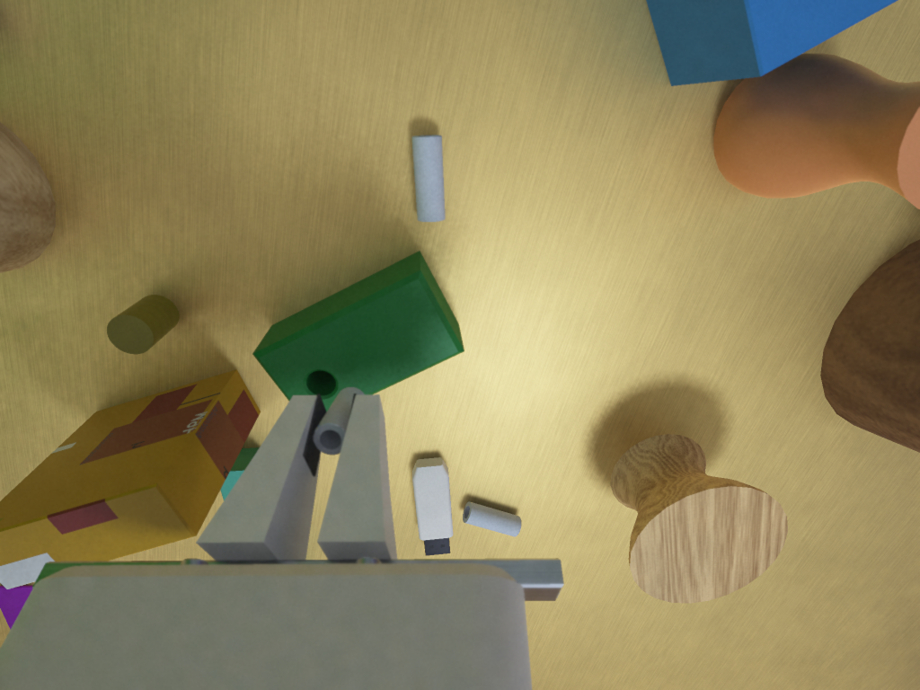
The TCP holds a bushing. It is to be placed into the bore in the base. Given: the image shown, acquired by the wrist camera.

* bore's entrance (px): (320,384)
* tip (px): (351,400)
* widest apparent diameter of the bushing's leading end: 30 px
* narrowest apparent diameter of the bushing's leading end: 27 px
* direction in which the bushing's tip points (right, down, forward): [0.00, -0.29, 0.96]
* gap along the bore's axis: 12.2 mm
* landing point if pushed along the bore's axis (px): (355,382)
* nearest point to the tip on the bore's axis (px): (314,403)
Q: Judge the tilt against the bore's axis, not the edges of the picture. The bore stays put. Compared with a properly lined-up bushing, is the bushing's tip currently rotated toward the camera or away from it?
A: The tip is rotated 7° away from the camera.
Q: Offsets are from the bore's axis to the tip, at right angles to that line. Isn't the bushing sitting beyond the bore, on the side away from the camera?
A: No
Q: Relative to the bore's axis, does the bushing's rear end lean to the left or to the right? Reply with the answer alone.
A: left
